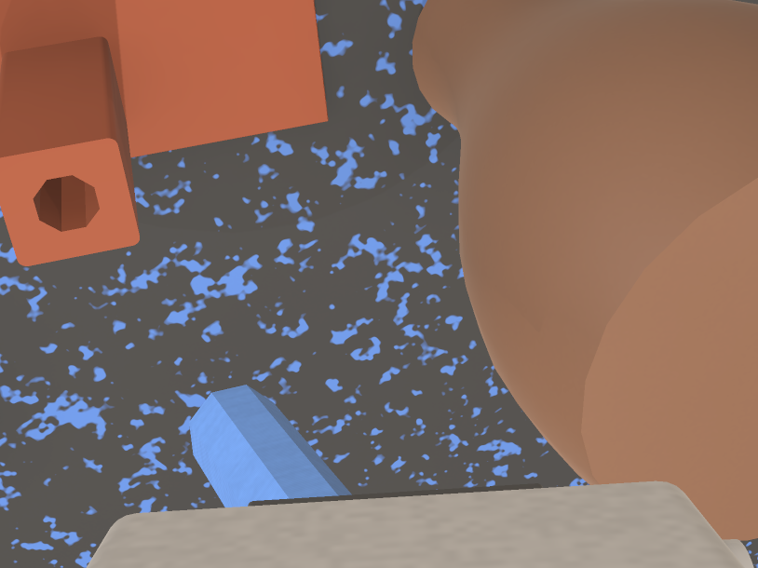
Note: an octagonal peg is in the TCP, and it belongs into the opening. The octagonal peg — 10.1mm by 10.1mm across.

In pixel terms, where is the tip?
(233,428)
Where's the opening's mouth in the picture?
(66,203)
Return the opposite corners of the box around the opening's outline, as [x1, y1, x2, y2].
[34, 175, 98, 230]
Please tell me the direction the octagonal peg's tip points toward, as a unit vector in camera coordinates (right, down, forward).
[-0.39, -0.25, 0.89]
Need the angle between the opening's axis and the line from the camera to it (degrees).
28
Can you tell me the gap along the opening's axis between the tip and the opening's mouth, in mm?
82.9
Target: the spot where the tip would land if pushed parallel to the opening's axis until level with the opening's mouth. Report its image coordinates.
(173,127)
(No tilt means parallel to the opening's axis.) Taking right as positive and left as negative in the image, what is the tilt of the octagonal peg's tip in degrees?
-10°
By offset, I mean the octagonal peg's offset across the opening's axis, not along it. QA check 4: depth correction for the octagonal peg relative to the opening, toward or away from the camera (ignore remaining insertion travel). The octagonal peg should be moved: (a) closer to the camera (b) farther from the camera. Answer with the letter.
b
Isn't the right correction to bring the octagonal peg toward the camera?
No
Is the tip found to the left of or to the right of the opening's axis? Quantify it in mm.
20.0 mm right
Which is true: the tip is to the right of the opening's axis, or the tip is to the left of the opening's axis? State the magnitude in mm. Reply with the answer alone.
20.0 mm right
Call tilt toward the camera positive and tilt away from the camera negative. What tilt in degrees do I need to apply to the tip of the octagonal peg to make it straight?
+15°
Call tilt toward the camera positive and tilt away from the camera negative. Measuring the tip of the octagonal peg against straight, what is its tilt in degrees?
-15°
